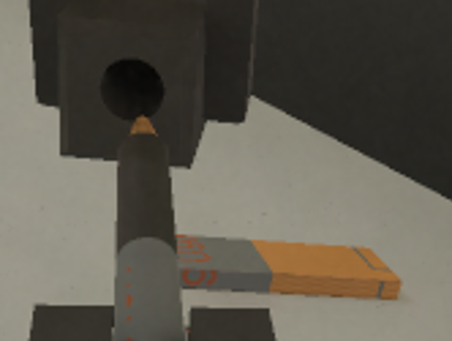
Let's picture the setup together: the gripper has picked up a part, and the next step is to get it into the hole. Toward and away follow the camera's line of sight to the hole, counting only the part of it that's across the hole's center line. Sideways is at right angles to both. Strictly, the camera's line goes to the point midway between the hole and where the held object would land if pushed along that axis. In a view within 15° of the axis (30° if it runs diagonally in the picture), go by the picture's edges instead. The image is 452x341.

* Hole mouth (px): (132, 90)
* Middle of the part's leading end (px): (142, 113)
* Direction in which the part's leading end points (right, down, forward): [-0.02, -0.52, 0.85]
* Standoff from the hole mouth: 1.6 mm
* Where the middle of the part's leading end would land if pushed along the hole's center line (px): (143, 109)
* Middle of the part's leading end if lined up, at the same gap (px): (130, 93)
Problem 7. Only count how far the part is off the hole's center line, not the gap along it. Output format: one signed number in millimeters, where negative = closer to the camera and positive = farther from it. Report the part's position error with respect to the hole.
2.1
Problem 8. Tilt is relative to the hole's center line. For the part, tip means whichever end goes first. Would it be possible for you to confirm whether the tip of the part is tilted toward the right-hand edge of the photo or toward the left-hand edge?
It is tilted toward the left-hand edge.
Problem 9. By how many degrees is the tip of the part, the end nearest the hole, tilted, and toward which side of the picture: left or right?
9° to the left
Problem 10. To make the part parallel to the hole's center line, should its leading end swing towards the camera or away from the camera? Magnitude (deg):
6° towards
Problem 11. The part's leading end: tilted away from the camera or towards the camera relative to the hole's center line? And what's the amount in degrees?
6° away
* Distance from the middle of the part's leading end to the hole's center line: 3.8 mm
